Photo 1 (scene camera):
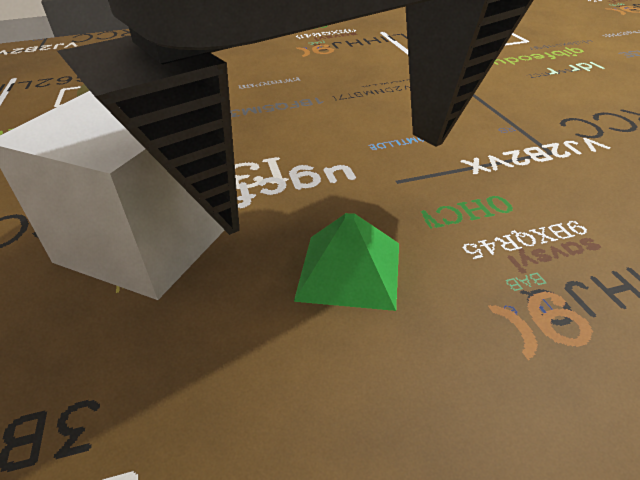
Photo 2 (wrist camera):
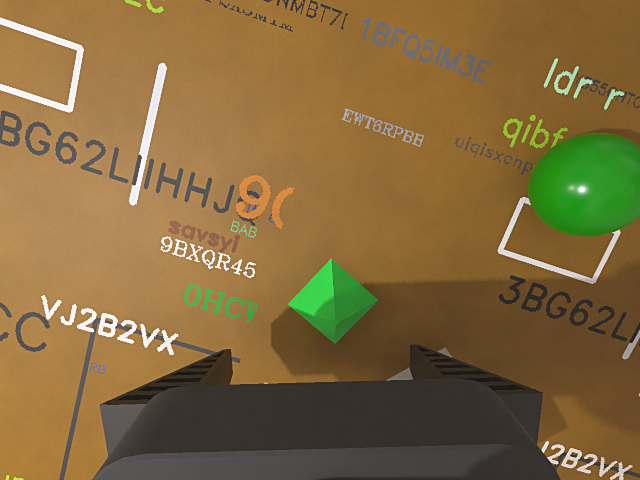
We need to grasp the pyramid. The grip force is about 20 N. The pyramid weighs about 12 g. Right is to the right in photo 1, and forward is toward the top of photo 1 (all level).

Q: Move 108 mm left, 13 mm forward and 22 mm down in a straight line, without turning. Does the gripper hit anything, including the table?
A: Yes
